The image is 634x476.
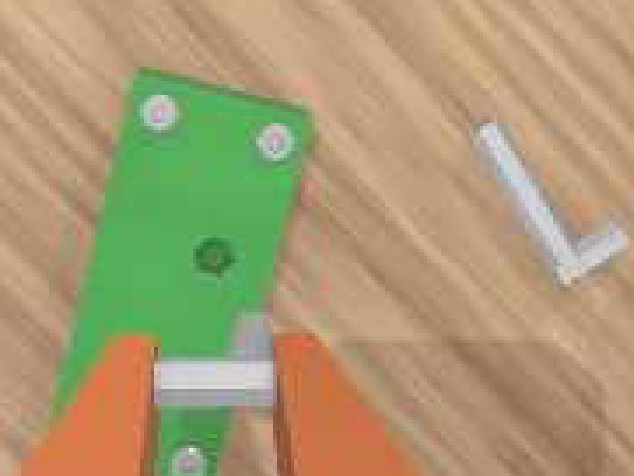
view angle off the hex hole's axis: 13.6 degrees
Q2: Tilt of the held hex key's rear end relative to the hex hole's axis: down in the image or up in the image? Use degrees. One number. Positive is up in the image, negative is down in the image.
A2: 5.9
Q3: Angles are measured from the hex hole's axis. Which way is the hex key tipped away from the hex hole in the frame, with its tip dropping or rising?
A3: dropping
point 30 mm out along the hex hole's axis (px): (220, 304)
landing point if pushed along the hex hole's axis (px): (240, 272)
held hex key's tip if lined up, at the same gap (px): (221, 314)
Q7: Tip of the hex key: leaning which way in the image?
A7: Right
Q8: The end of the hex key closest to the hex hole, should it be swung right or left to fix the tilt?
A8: It should be swung left.
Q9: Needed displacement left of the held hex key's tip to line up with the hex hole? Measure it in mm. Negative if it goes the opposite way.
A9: 5
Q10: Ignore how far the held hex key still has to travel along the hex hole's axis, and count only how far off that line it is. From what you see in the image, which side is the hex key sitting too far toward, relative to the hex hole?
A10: The right
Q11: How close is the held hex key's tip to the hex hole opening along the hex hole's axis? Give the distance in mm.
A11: Hard to tell from nearly end-on: roughly 27 to 50 mm. A side view would help.
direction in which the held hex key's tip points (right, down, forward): [0.04, -0.11, 0.99]
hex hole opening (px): (214, 258)
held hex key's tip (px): (253, 330)
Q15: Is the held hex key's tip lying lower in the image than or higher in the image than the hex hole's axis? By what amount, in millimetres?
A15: lower, 3 mm
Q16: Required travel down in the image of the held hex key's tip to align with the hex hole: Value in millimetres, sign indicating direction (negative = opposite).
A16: -3
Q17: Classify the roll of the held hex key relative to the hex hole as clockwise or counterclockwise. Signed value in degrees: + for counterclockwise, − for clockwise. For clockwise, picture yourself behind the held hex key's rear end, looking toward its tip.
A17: 15.5
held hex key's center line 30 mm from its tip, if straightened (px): (267, 400)
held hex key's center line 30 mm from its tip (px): (249, 376)
